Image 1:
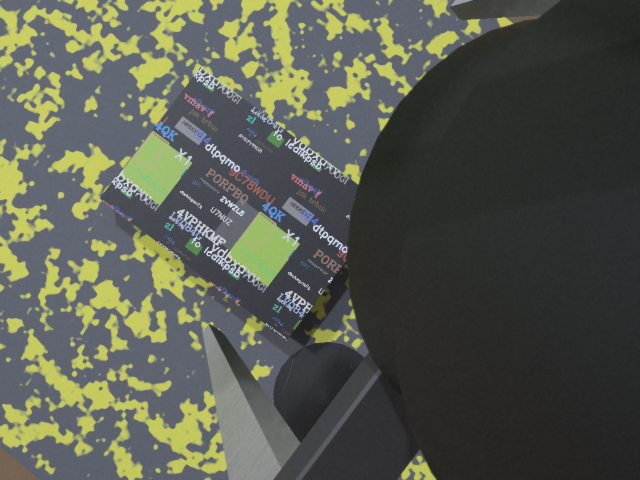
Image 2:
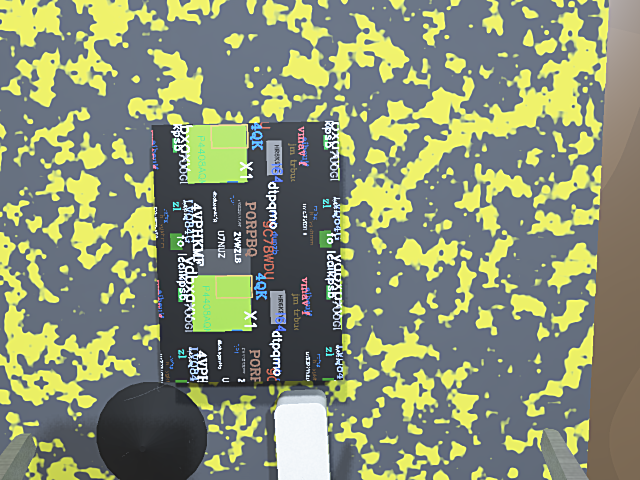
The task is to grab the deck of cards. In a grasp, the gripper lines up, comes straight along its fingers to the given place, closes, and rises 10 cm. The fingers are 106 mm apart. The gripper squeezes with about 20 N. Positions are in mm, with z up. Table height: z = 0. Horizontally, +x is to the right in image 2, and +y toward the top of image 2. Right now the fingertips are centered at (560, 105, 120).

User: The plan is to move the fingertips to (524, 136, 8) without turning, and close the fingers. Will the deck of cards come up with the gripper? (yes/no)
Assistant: yes
